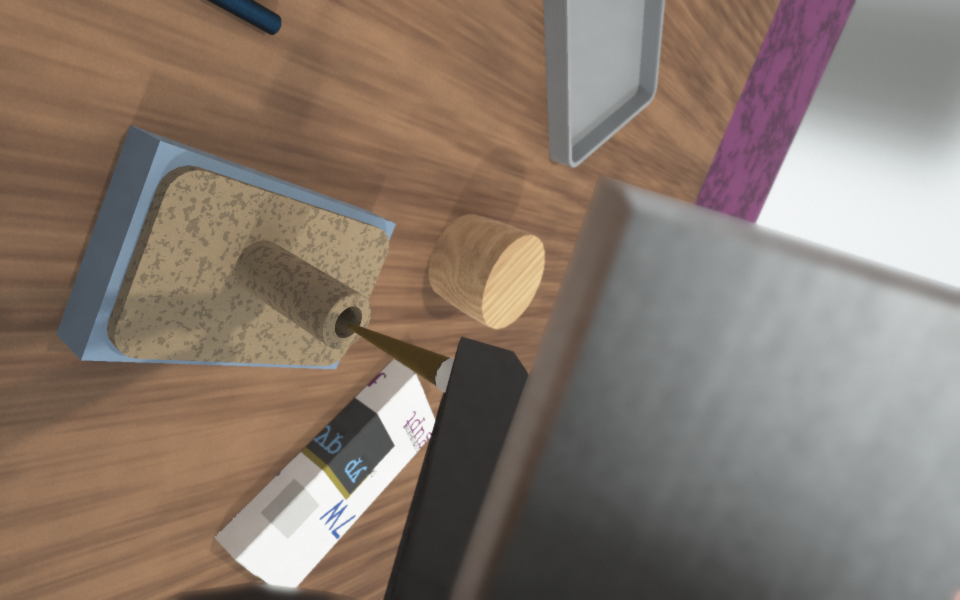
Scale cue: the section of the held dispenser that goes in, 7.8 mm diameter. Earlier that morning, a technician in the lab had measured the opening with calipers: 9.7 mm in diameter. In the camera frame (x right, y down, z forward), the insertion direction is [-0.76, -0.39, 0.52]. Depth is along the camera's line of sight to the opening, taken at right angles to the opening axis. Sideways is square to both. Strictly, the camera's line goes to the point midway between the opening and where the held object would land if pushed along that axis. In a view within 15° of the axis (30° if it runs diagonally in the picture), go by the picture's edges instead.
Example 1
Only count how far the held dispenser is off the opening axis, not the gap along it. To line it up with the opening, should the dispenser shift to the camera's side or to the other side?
the other side

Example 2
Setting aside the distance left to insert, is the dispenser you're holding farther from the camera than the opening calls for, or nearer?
Nearer

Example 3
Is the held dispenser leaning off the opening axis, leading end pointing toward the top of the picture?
no

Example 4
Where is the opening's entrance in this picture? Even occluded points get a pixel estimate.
(348, 322)

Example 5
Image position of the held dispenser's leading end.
(349, 325)

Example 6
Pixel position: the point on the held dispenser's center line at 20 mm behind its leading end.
(401, 351)

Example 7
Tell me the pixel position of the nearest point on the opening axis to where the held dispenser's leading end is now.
(353, 325)

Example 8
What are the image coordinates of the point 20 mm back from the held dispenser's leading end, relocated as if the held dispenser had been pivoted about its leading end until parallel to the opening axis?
(400, 357)

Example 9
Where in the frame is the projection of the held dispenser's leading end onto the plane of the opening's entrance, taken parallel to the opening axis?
(345, 322)
